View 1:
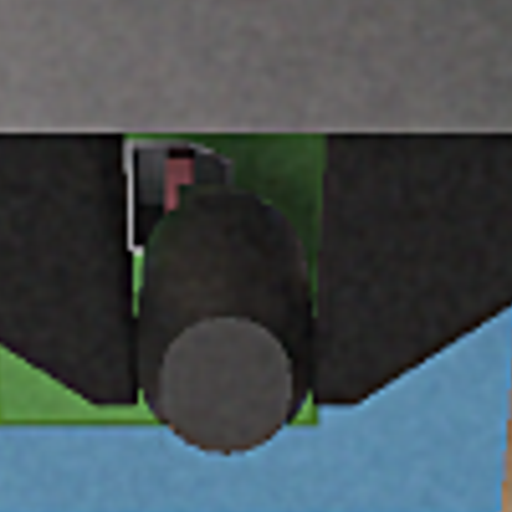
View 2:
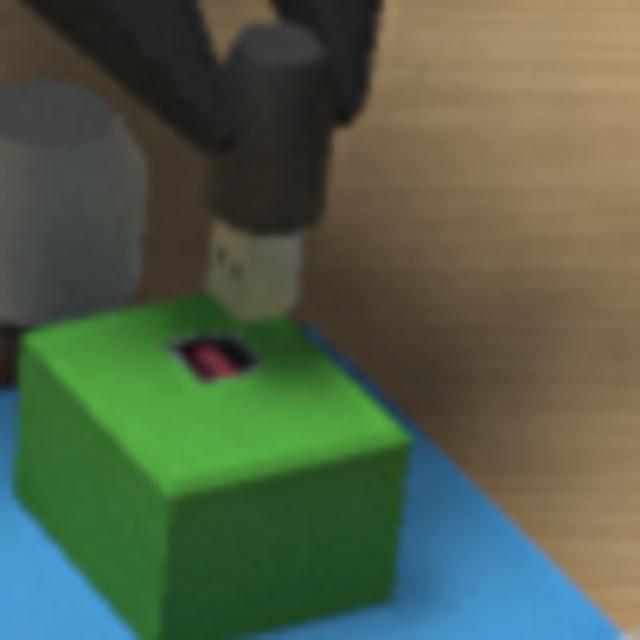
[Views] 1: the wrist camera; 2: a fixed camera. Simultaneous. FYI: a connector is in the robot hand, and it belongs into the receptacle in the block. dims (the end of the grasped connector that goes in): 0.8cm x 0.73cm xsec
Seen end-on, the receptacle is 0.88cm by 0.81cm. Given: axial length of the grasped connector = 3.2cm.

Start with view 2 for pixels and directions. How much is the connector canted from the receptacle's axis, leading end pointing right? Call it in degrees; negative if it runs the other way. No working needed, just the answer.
0
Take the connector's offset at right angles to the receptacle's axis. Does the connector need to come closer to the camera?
Yes.
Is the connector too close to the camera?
No.
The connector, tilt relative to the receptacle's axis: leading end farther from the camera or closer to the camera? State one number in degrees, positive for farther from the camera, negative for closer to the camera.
0
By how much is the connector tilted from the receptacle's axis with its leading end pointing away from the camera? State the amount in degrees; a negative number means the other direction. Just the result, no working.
0
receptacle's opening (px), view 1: (179, 198)
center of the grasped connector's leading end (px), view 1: (223, 231)
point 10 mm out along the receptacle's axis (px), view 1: (177, 236)
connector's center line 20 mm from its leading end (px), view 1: (224, 320)
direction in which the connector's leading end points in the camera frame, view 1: [-0.01, -0.50, 0.87]
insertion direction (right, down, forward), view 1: [0.00, -0.50, 0.86]
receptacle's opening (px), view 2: (216, 356)
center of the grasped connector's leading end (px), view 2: (253, 301)
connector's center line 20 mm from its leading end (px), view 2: (269, 142)
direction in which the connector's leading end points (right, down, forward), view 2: [-0.01, 0.81, 0.58]
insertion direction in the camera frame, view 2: [0.00, 0.81, 0.58]
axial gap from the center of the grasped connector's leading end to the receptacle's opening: 6.7 mm
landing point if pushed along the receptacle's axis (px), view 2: (249, 353)
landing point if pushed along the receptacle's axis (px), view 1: (223, 205)
